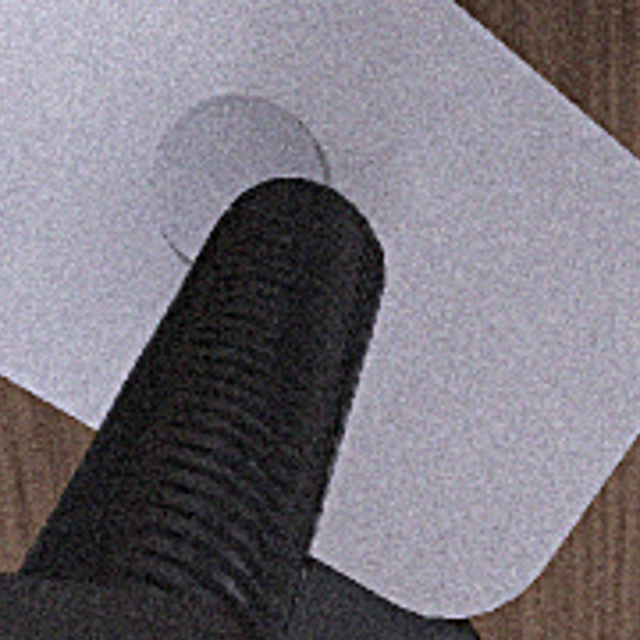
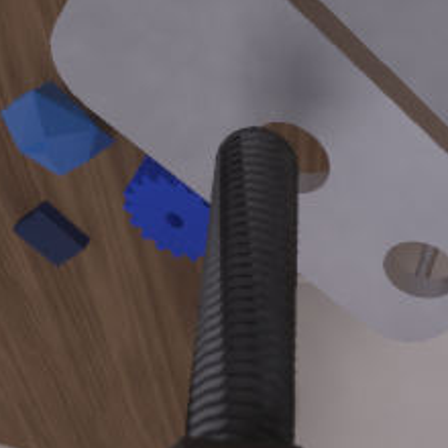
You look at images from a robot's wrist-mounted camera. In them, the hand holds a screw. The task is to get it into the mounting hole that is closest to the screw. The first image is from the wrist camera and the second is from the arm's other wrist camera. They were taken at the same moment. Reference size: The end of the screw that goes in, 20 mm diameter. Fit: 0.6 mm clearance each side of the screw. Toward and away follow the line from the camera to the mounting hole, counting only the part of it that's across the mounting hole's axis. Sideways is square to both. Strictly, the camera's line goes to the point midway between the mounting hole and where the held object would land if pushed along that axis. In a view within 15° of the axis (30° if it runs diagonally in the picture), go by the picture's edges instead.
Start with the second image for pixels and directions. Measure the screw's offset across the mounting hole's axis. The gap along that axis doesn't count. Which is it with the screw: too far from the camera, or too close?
Too close to the camera, 4 mm.
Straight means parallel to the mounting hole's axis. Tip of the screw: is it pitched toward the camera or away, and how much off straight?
Away, 14°
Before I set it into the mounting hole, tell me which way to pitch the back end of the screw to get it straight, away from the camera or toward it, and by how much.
Away from the camera by 14°
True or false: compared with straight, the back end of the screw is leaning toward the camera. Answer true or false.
true
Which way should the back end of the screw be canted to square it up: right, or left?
It should be canted left.
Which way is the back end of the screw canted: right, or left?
It's canted right.
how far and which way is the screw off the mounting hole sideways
6 mm left
